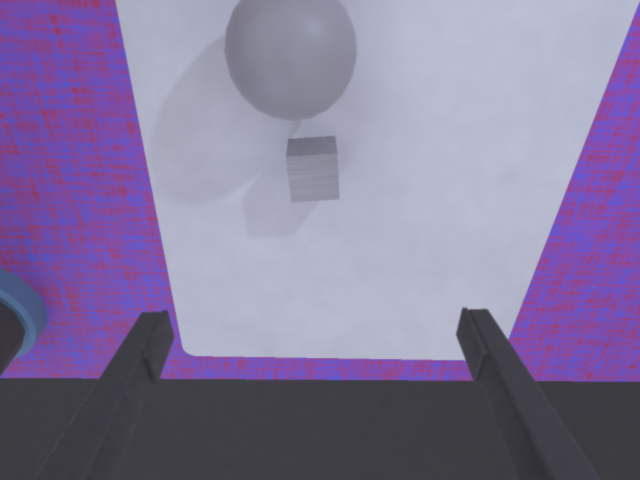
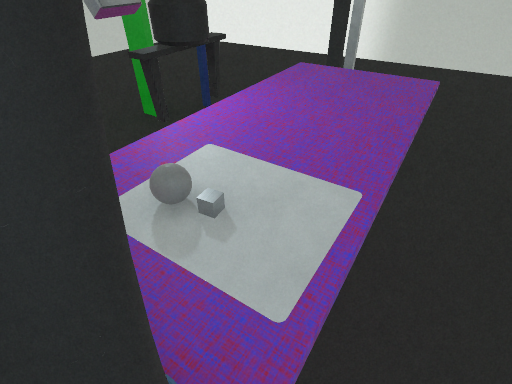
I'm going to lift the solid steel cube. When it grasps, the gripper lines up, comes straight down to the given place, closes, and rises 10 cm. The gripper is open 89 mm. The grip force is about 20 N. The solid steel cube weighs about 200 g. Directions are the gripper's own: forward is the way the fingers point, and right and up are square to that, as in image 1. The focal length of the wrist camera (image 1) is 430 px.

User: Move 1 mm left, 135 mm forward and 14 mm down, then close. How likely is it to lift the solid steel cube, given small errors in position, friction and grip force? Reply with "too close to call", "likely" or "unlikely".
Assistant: too close to call
